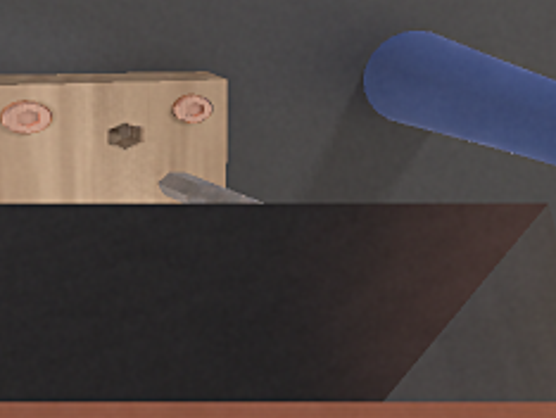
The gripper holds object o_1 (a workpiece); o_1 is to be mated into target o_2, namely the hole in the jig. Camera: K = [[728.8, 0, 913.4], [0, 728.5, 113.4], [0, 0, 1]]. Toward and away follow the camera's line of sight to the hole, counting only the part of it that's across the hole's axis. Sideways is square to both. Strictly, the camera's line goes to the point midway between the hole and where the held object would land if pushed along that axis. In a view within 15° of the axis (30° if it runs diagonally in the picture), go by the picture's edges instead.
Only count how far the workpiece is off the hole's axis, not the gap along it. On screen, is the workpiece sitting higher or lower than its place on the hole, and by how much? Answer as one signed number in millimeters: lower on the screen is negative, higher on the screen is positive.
-2.7 mm

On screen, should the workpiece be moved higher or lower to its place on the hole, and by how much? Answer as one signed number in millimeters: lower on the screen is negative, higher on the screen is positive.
+2.7 mm

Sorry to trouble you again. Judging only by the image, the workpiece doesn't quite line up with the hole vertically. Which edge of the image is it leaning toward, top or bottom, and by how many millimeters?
Bottom, 2.7 mm

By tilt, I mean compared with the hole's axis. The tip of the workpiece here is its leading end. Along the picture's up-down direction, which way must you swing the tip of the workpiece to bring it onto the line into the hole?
Upward

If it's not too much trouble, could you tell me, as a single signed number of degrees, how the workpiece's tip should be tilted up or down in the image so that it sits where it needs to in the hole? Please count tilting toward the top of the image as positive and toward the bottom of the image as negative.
+3°

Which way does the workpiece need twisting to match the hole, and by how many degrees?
Clockwise, 19°

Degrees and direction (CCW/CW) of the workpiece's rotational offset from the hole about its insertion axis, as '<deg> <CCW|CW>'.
19 CCW
